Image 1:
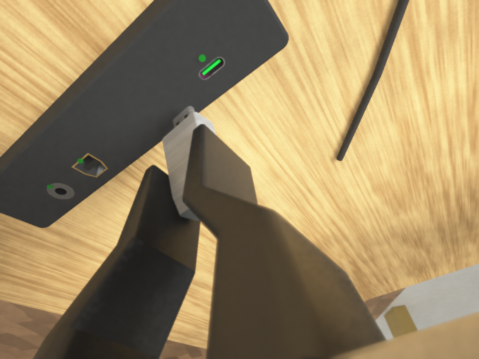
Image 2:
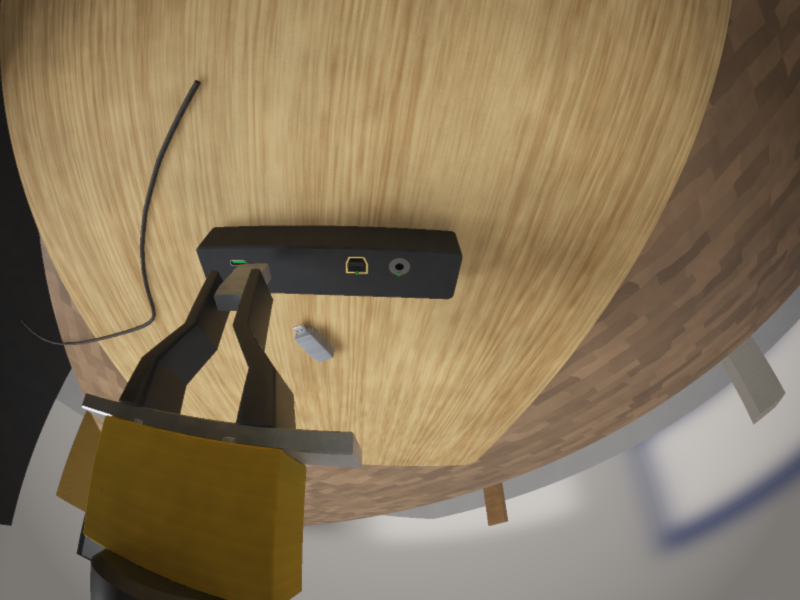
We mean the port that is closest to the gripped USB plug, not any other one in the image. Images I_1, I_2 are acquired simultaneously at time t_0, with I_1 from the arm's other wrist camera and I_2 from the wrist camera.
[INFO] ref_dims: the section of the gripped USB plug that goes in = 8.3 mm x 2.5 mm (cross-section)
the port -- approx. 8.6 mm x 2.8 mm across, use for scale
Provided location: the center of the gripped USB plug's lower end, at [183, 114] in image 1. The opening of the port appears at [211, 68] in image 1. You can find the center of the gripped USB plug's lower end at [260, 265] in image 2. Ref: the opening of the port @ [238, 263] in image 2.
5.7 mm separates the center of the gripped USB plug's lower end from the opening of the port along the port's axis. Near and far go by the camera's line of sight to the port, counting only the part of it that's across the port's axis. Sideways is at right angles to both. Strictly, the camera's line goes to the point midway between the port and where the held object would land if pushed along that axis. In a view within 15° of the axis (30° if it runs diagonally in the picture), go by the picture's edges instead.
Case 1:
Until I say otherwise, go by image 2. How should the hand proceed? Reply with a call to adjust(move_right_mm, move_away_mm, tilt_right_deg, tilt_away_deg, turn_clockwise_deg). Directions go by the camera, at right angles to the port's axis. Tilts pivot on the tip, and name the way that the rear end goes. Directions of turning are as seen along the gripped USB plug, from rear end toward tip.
adjust(-10.1, 11.3, 8, 10, 4)

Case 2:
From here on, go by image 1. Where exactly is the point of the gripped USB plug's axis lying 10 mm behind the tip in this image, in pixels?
[188, 138]

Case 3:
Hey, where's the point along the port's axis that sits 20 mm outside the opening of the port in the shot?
[216, 105]

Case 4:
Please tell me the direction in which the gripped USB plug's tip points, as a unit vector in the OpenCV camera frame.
[-0.27, -0.81, 0.52]

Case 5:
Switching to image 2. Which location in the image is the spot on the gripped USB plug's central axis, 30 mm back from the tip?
[233, 298]

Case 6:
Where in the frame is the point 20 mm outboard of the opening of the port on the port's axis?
[222, 290]

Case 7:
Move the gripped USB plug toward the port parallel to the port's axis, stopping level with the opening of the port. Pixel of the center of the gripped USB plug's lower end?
[264, 257]

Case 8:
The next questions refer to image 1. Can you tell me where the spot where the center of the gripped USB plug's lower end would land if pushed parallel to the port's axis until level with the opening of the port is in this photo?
[183, 104]

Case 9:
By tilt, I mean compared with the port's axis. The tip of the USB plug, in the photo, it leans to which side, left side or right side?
left

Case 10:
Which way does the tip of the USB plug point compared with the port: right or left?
Left
